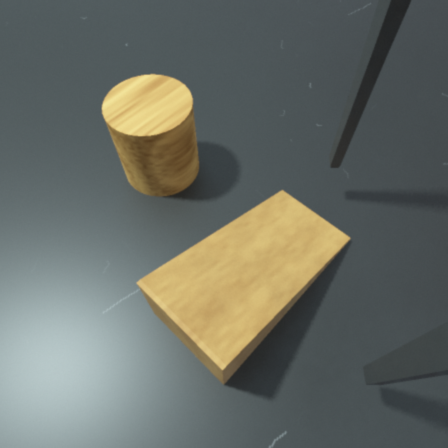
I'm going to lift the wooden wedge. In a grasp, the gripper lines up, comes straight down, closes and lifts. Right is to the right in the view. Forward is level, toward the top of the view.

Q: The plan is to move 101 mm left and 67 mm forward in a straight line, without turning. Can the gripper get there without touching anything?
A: No.
